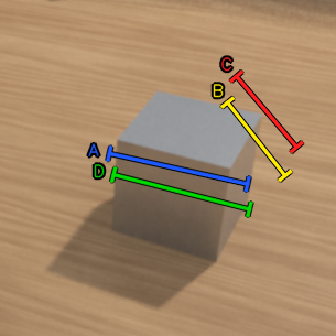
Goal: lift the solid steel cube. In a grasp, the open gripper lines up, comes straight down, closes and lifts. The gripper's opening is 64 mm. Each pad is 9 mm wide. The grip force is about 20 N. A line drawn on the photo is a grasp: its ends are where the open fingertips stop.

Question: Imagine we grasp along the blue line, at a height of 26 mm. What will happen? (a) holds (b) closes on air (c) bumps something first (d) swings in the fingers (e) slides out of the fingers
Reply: a
